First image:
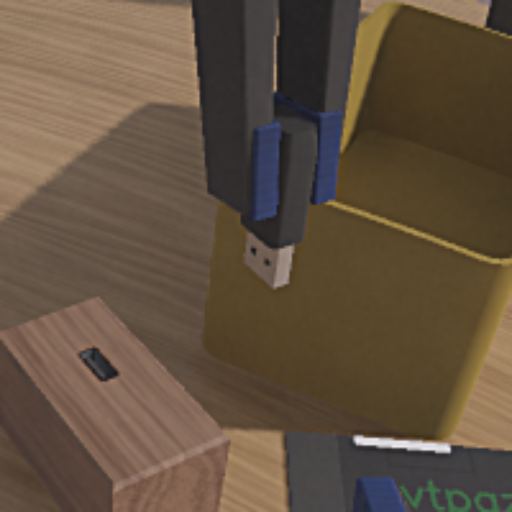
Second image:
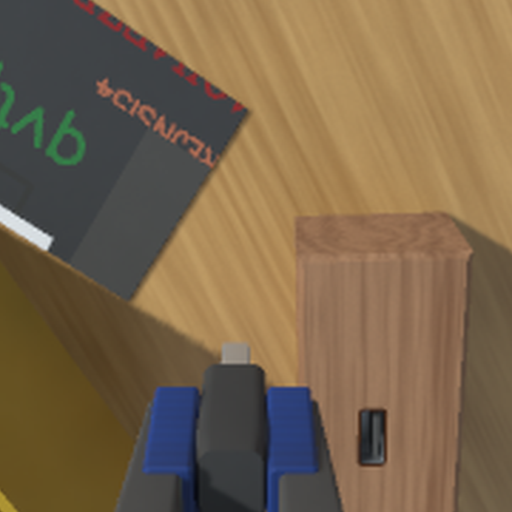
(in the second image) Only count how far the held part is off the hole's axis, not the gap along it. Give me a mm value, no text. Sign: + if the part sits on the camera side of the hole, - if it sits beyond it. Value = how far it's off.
32.8
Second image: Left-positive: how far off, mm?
25.0 mm
